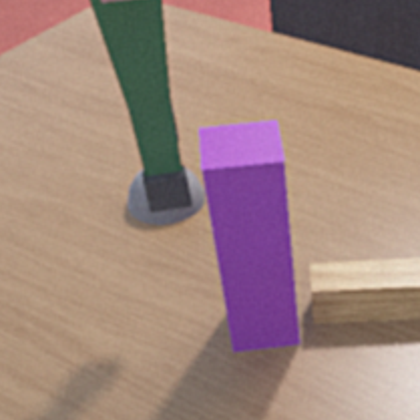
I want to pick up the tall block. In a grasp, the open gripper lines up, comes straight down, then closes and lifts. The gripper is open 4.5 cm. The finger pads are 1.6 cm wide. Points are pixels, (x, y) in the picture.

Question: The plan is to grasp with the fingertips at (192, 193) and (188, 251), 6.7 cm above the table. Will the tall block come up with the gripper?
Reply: No.
